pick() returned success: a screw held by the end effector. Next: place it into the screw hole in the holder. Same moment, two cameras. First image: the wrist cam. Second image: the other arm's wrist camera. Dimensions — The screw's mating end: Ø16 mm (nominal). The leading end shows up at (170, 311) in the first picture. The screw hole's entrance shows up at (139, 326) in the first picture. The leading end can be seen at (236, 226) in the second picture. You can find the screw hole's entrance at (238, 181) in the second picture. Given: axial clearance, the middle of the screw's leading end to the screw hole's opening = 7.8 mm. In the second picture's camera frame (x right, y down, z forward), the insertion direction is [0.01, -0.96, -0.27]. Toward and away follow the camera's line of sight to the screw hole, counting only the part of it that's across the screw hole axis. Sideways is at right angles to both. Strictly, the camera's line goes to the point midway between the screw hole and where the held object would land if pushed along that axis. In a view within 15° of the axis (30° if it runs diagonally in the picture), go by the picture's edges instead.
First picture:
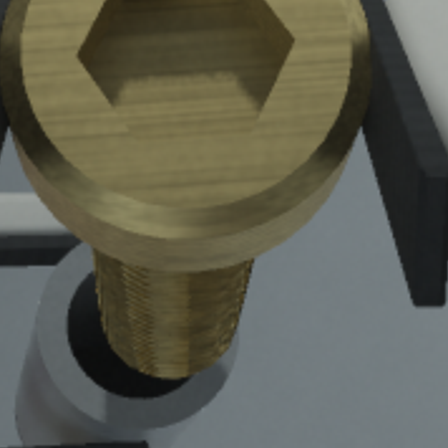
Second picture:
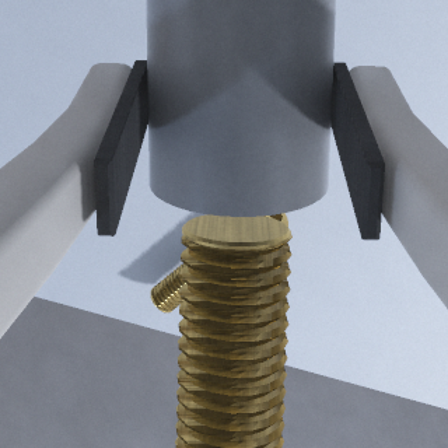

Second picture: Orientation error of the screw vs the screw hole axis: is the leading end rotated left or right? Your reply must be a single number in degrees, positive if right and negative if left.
+1
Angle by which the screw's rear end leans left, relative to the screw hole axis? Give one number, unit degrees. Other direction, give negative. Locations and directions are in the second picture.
+1
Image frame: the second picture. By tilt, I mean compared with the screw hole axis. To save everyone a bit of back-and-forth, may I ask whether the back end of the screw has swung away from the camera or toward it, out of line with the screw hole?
Toward
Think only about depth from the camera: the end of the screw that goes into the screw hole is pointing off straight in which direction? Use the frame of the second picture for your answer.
Away from the camera
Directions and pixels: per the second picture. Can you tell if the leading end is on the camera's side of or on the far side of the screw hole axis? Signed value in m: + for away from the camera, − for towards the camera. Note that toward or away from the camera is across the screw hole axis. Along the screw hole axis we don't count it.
+0.0026
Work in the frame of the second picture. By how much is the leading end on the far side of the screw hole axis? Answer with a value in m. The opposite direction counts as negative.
+0.0026
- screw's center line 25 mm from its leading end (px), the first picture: (173, 258)
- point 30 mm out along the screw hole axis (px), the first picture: (175, 257)
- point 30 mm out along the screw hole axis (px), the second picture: (236, 376)
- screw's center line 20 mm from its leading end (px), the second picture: (232, 361)
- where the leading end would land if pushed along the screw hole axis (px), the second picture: (237, 174)
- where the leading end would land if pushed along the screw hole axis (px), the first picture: (161, 327)
